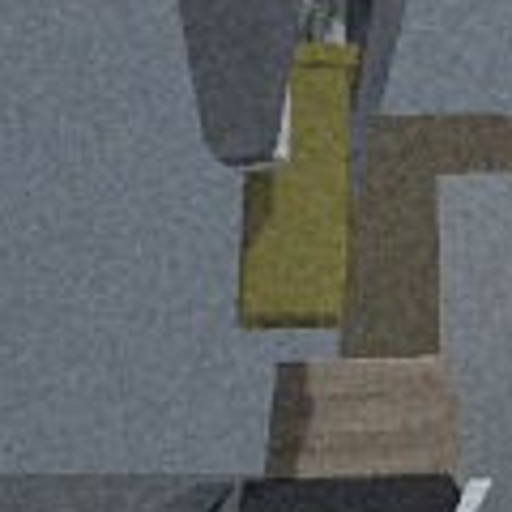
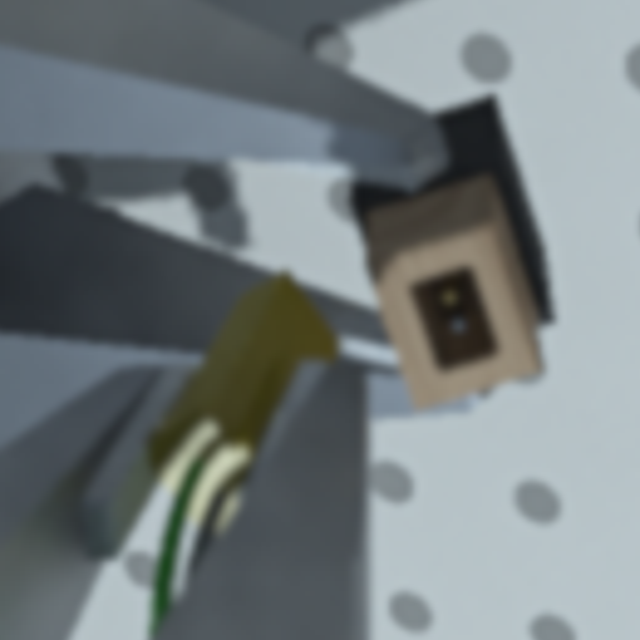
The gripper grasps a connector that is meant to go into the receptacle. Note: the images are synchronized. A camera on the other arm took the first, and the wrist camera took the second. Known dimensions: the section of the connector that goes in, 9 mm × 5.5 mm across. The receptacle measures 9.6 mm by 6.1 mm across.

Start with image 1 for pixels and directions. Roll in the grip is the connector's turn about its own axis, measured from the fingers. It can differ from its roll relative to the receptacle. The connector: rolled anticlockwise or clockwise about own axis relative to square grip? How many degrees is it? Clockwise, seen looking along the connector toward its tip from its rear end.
Anticlockwise, 32°
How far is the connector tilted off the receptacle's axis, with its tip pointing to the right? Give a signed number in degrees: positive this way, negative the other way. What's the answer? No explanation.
+4
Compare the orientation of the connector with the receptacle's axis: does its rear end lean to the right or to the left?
Left
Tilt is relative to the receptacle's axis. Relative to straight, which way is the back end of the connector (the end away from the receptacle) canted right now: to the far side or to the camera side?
Camera side
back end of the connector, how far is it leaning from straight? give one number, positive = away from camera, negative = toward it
-9°
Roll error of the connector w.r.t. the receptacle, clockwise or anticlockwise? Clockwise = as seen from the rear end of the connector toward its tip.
Anticlockwise
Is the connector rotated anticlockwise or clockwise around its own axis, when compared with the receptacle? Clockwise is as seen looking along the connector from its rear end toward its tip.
Anticlockwise
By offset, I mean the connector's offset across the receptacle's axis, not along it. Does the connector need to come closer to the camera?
No.
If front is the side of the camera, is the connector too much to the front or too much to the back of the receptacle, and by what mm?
Too much to the front, 12.1 mm.
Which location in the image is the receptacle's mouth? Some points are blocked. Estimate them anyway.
[372, 378]
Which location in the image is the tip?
[290, 323]
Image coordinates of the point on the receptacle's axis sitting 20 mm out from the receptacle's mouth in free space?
[387, 193]
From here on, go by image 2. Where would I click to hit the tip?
[291, 320]
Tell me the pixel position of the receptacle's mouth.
[455, 319]
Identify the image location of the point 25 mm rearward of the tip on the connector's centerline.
[213, 471]
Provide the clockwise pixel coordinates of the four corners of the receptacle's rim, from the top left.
[406, 283], [472, 262], [502, 354], [438, 375]
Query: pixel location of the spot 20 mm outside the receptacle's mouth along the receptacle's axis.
[458, 431]
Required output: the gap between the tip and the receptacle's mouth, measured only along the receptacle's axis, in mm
0.8 mm
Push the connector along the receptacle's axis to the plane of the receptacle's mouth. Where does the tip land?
[292, 316]
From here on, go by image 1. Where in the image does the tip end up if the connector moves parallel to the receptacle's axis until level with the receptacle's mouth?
[289, 332]
